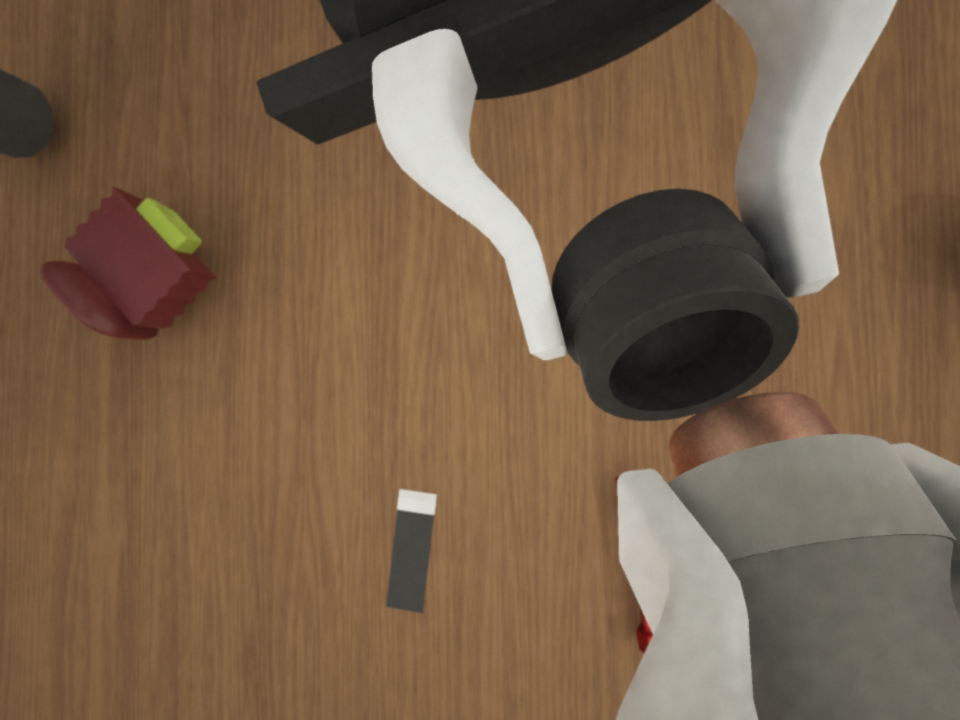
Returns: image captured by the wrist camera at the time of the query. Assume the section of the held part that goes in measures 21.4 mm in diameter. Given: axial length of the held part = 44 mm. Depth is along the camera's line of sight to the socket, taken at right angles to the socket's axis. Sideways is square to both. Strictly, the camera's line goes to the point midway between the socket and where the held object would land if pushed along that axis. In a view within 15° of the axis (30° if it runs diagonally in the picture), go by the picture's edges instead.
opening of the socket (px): (687, 367)
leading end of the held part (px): (739, 429)
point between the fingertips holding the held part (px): (754, 499)
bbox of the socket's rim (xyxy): [609, 309, 772, 411]
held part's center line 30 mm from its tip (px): (853, 674)
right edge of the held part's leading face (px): (817, 406)
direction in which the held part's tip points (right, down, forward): [-0.05, -0.79, 0.61]
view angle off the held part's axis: 67°
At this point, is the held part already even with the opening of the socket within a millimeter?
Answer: no
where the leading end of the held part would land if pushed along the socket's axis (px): (714, 380)
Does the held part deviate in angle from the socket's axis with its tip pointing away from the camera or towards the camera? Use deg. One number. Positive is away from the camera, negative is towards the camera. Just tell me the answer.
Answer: -2
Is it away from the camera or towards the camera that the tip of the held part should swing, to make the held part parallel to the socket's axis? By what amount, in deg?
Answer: away, 2°
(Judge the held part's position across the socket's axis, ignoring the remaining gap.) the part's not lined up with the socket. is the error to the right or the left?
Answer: to the right
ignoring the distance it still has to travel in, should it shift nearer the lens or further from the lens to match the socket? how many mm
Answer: nearer the lens, 6.7 mm
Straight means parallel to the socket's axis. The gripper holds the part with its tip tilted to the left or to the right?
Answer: The tip is tilted to the right.
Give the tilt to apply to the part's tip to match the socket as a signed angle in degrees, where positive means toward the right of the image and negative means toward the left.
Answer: -3°
